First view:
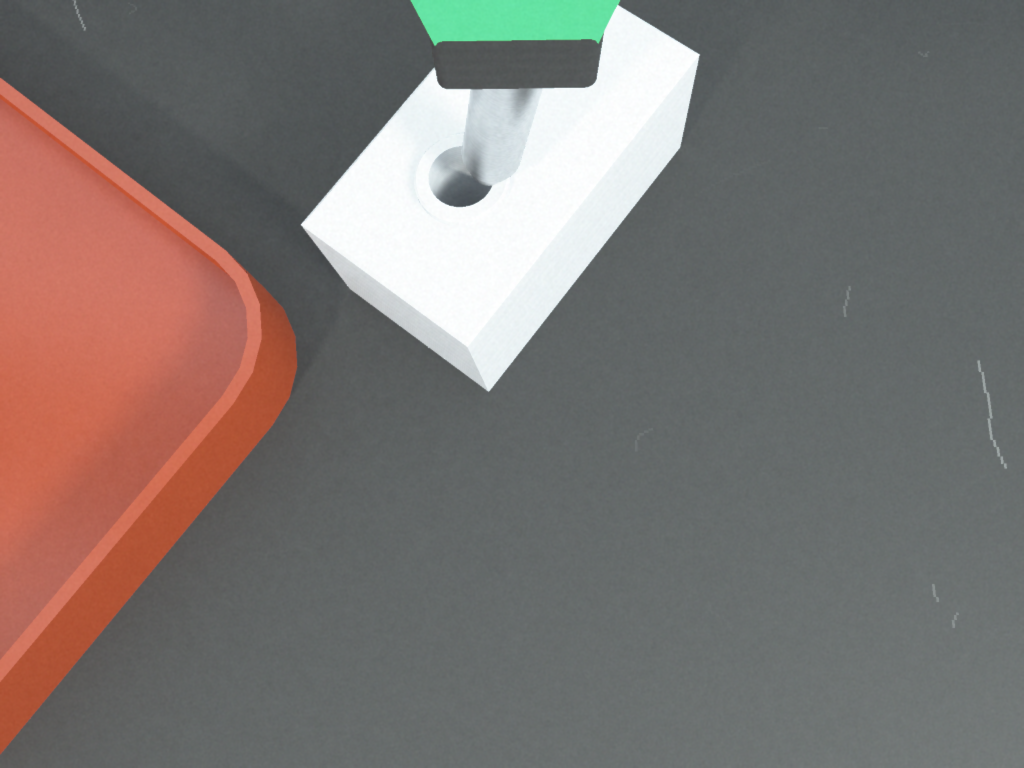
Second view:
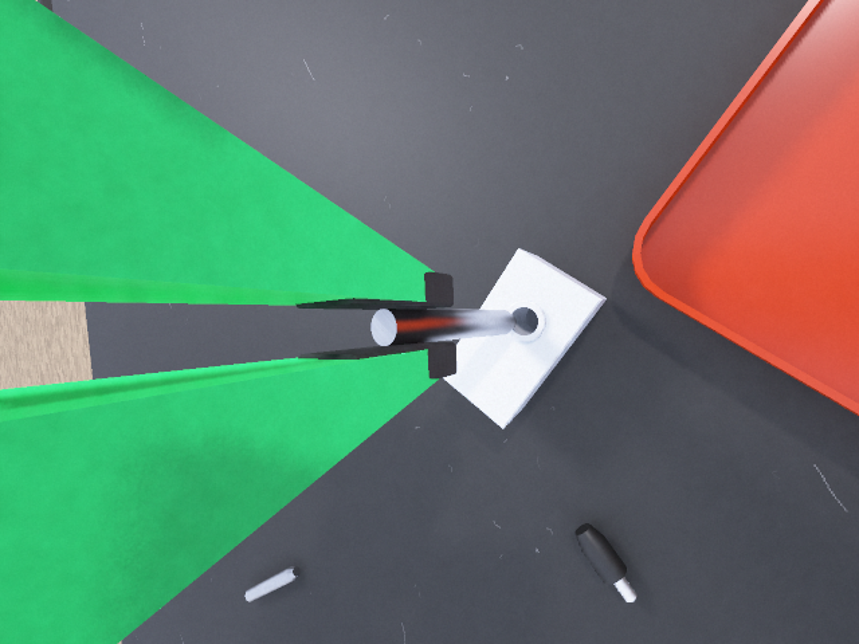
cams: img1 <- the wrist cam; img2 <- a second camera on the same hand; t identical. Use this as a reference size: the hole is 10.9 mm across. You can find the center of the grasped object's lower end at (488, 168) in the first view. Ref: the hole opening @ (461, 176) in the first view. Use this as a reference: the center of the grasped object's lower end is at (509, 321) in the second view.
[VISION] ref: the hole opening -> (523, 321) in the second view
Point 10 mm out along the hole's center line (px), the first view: (452, 146)
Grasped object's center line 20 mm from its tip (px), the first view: (501, 108)
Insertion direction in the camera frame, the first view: [0.08, 0.23, 0.97]
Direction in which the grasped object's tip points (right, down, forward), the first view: [-0.12, 0.18, 0.98]
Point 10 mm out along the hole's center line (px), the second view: (516, 323)
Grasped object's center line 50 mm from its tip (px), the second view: (422, 325)
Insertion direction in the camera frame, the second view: [0.48, -0.07, 0.87]
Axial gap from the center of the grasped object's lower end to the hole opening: 2.6 mm
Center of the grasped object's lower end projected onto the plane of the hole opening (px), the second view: (511, 321)
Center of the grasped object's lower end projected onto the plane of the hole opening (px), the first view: (489, 176)
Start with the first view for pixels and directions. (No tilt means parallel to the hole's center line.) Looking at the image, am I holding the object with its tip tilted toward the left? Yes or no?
Yes
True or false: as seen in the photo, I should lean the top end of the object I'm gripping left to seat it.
True
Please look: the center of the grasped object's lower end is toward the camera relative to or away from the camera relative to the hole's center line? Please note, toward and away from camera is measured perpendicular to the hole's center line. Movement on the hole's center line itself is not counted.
Toward
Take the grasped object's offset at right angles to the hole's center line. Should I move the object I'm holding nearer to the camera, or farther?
I should move it farther.
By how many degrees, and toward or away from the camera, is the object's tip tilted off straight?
6 degrees, away from the camera.
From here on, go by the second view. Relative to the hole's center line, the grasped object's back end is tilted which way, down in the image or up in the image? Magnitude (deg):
Up, 5°
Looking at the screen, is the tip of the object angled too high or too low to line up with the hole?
Too low
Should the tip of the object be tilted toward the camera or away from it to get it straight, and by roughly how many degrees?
Away from the camera, 11°
